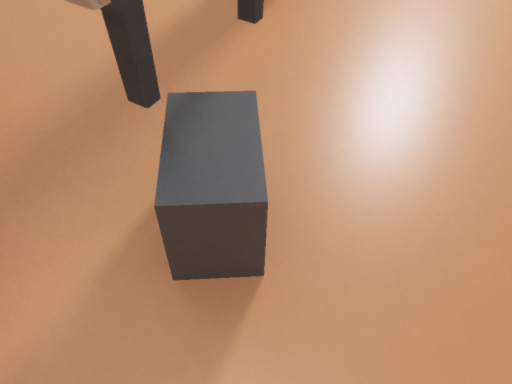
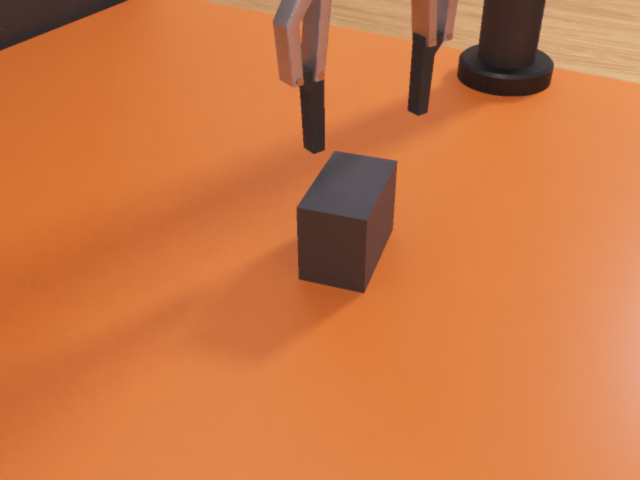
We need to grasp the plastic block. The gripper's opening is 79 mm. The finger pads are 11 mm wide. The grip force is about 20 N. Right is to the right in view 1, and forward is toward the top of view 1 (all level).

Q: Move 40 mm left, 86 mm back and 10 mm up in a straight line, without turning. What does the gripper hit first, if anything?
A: Nothing
